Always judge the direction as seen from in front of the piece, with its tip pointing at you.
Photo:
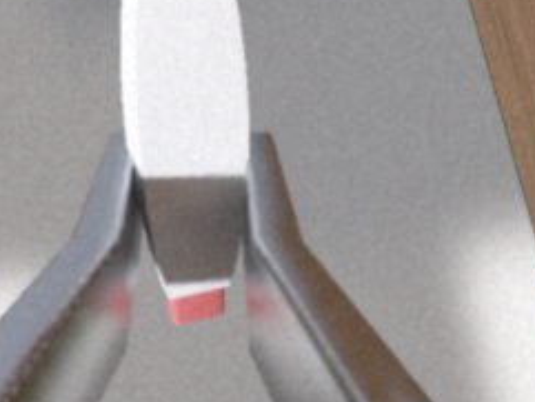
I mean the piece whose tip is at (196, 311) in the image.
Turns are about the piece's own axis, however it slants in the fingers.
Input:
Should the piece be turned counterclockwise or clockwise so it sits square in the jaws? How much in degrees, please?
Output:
17 degrees counterclockwise
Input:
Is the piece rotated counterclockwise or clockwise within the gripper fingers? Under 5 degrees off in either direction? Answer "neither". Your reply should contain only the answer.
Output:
clockwise
